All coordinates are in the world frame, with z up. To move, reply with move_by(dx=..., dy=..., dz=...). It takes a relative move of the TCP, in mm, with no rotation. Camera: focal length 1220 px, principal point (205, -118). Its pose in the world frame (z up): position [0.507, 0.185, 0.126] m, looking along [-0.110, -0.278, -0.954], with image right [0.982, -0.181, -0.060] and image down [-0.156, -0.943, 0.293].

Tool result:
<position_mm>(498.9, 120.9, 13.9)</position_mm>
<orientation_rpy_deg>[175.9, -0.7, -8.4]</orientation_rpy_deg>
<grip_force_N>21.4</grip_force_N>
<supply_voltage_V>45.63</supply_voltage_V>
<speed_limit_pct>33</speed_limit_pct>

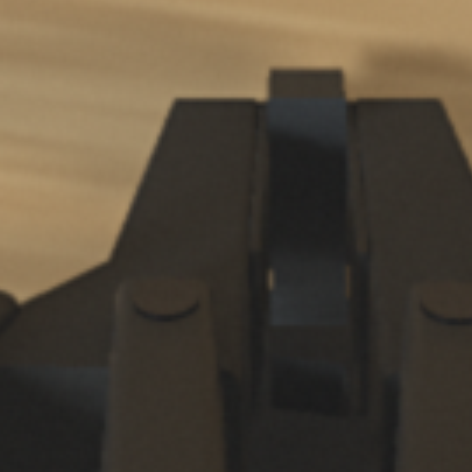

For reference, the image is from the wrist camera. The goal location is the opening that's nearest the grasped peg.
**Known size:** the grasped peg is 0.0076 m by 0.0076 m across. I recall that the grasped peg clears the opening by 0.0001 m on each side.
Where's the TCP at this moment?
(498.9, 120.9, 13.9)
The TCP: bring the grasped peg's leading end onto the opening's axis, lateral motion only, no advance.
move_by(dx=0.6, dy=-0.2, dz=6.4)
